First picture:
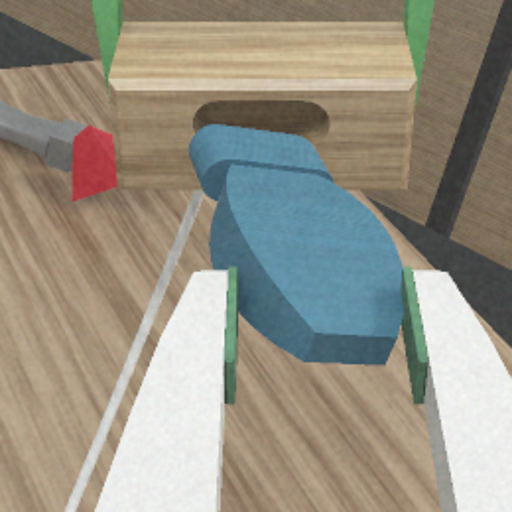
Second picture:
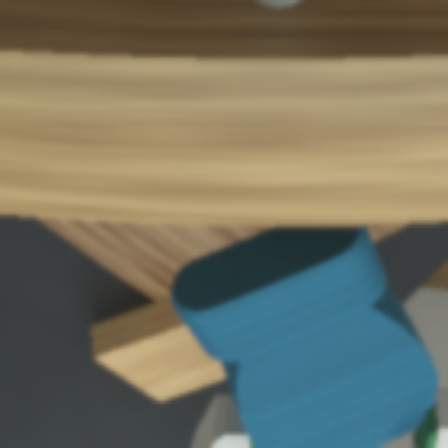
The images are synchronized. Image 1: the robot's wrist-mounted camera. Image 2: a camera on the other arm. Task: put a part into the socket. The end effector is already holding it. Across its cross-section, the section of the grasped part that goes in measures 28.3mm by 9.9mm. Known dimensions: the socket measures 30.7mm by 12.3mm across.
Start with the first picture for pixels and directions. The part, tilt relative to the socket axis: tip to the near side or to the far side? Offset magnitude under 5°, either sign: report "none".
none
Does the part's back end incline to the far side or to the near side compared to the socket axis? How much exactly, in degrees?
1° to the near side
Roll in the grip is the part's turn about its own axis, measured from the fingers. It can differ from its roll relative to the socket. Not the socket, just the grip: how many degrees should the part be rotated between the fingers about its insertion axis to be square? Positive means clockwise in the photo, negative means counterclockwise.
-18°
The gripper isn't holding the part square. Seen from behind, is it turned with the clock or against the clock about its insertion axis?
It's turned with the clock.
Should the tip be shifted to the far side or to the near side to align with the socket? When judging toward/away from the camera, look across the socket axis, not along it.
Far side
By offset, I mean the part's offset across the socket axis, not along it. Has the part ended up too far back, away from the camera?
No
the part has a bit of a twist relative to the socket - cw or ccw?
cw
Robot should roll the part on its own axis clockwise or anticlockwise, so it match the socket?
anticlockwise
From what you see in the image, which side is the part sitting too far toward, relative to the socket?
The left
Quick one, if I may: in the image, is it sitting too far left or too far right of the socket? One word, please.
left
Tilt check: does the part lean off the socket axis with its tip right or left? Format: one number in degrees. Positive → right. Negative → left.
-16
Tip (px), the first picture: (251, 148)
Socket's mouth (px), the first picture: (261, 124)
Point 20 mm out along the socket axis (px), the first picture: (260, 176)
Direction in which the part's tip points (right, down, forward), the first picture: [-0.27, -0.48, 0.83]
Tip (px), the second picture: (265, 258)
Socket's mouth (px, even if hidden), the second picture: (279, 168)
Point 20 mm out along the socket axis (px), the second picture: (279, 256)
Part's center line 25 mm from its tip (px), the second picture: (313, 345)
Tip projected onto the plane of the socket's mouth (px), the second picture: (263, 190)
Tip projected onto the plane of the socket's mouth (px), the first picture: (252, 110)
